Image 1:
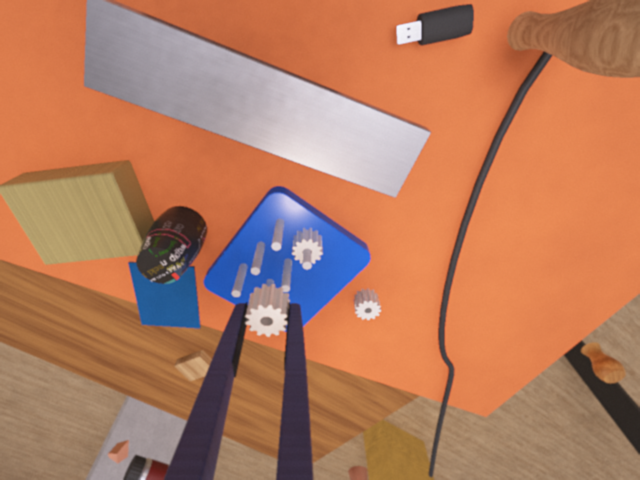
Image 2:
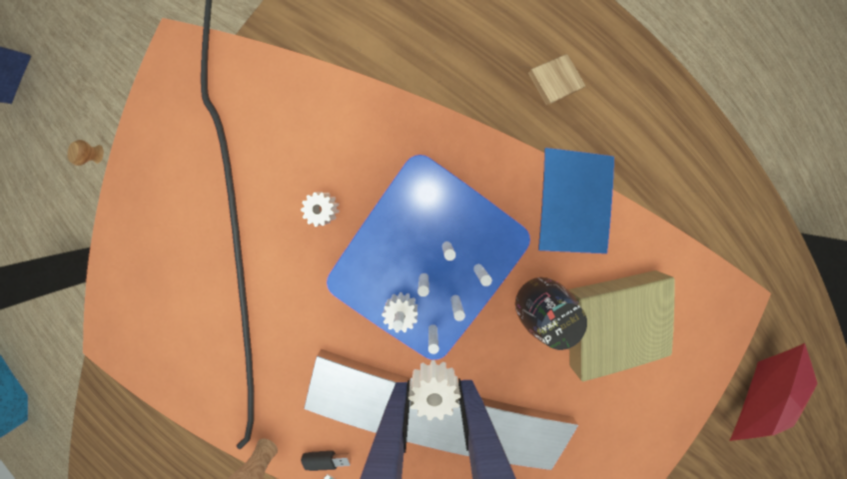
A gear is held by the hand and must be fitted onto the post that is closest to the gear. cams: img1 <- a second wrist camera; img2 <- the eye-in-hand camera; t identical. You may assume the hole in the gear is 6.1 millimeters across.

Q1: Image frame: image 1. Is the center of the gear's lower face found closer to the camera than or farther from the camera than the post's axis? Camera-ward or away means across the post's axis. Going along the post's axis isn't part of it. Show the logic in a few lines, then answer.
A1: Image 1: leading end at [270, 299], post at [276, 246]
Image 2: leading end at [433, 381], post at [433, 349]
Let g be the gap along the axis, d the offset away from image 1's camera, and s the offset to the right in image 1
s ≈ 1.0 mm
In image 1 it looks 26.0 mm out along the axis: 0.54 g + 0.84 d = 26.0
In image 2 it looks 13.6 mm out along the axis: 0.41 g - 0.9 d - 0.17 s = 13.6
Solving: g = 42.1 mm, d = 3.9 mm
So: Farther
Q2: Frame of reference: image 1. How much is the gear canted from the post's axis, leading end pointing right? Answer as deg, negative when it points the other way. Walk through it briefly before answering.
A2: Leading end at [270, 299]
10 mm back along its center line: [267, 313]
If it were straight, that would be at [267, 313]
The difference has a component of 0.0 px left
At about 2.15 px/mm, that's 0.0 / 2.15 = 0.0 mm
Its tail end leans asin(0.0 / 10) = 0° that way
So: 0
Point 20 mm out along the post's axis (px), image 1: [273, 266]
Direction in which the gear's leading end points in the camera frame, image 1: [0.00, -0.52, 0.85]
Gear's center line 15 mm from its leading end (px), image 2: [434, 399]
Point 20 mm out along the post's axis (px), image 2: [434, 365]
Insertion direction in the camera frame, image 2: [0.01, -0.12, 0.99]
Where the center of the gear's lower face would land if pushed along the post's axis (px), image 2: [432, 342]
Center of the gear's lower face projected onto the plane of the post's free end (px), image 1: [277, 251]
